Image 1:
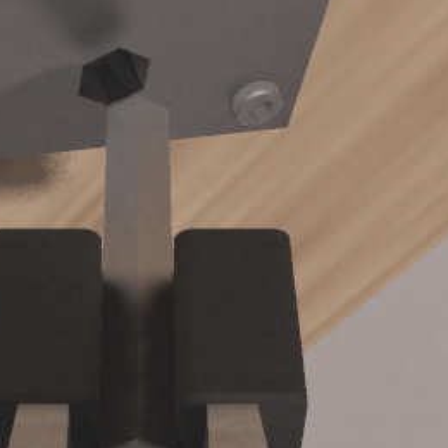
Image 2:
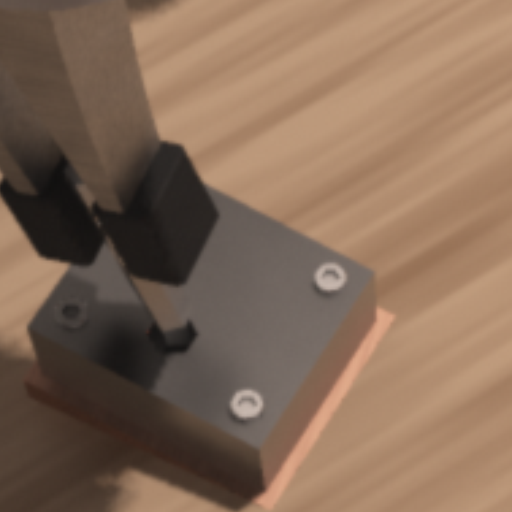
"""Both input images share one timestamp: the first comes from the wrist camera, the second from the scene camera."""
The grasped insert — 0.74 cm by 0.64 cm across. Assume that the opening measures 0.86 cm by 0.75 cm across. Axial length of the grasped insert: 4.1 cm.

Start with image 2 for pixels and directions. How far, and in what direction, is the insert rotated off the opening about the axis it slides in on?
9 degrees counterclockwise

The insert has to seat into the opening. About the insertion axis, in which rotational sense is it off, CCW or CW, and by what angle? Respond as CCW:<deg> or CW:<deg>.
CCW:9

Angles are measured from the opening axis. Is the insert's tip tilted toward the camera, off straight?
Yes.

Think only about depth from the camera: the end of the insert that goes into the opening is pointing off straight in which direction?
Toward the camera

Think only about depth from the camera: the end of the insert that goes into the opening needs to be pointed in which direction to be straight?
Away from the camera

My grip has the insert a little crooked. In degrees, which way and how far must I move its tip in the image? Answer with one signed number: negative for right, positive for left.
12°

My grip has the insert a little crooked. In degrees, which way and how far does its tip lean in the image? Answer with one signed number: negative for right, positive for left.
-12°

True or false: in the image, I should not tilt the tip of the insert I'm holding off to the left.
False

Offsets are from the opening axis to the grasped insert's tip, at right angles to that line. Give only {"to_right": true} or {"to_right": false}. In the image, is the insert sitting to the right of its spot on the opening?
{"to_right": true}
